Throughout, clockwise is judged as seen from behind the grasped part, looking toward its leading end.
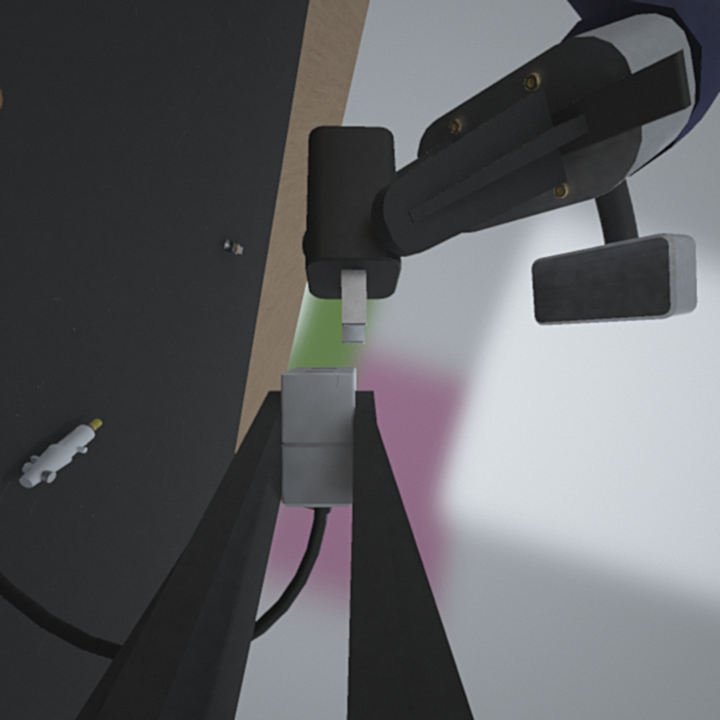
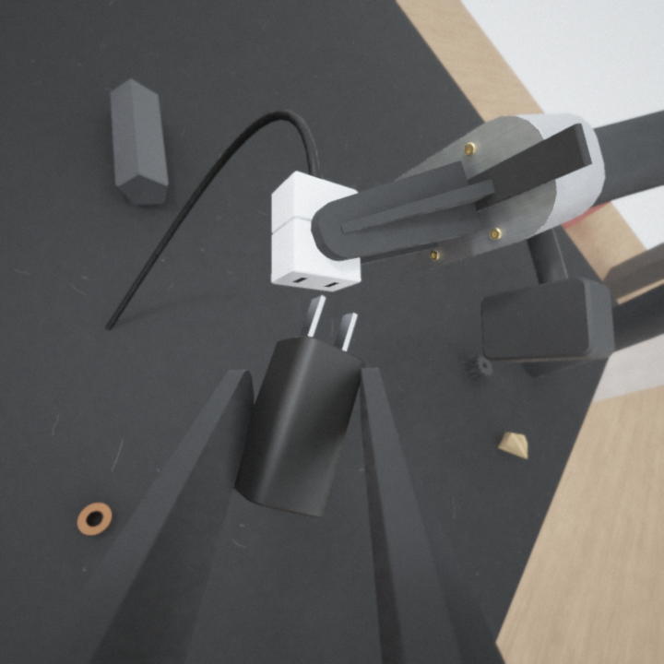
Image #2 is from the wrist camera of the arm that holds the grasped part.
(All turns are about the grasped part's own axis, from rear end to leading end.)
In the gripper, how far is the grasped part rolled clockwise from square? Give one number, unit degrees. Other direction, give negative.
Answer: 33.7
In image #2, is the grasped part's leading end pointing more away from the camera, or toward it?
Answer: Away
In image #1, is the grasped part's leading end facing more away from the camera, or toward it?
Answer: Toward
